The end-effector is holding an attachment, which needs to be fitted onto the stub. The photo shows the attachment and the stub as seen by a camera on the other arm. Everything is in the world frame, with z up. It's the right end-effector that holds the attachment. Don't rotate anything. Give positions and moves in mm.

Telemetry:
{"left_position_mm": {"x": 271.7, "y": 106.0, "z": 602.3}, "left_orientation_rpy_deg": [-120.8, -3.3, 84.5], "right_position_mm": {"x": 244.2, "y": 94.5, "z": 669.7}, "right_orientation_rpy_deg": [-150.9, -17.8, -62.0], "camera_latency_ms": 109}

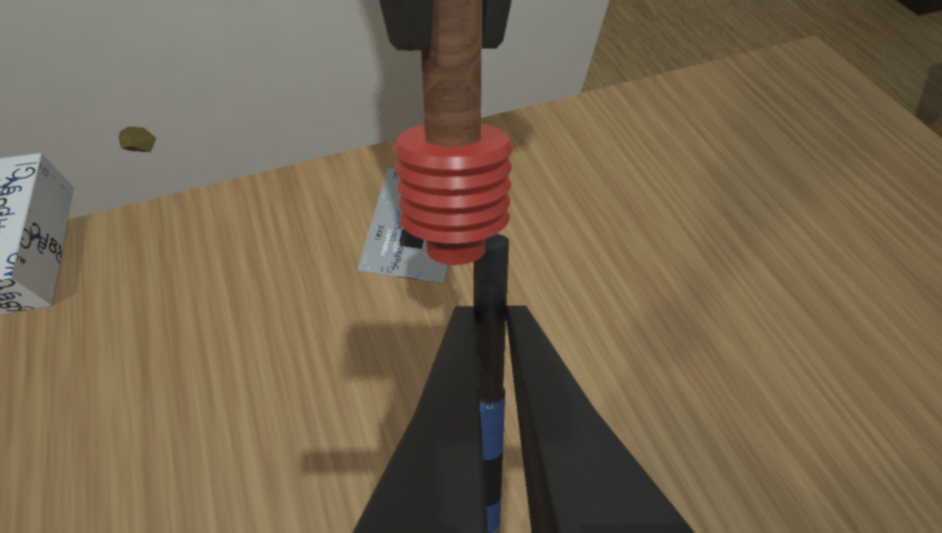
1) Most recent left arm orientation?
[-120.8, -3.3, 84.5]

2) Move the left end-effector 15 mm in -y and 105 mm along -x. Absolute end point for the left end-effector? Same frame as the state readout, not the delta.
{"x": 166.7, "y": 91.0, "z": 602.3}
